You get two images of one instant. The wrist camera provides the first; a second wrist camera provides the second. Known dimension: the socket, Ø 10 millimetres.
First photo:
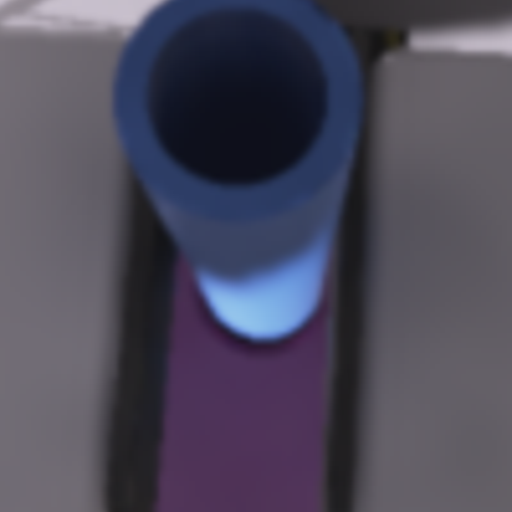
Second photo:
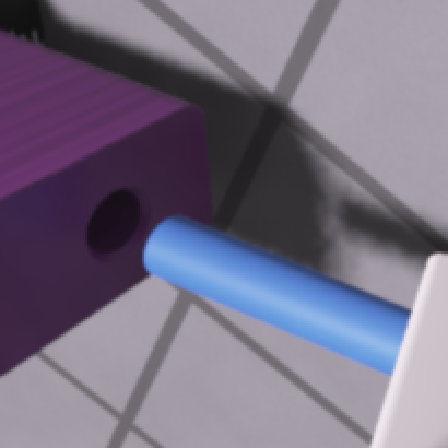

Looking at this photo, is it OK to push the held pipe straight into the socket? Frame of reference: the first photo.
Yes. It's lined up and straight, so guide it straight in.
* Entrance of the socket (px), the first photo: [262, 286]
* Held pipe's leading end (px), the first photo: [264, 277]
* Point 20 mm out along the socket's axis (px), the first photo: [260, 268]
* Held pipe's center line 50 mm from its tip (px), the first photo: [255, 214]
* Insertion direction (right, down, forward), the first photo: [0.01, 0.15, 0.99]
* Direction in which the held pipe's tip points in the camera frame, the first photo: [0.01, 0.15, 0.99]
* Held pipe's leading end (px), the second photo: [169, 245]
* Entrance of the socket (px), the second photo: [119, 224]
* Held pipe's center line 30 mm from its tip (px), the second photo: [348, 320]
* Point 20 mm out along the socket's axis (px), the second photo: [234, 273]
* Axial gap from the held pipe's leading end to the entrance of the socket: 8.6 mm
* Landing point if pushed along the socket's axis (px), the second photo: [120, 225]
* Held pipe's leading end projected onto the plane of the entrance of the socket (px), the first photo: [265, 284]
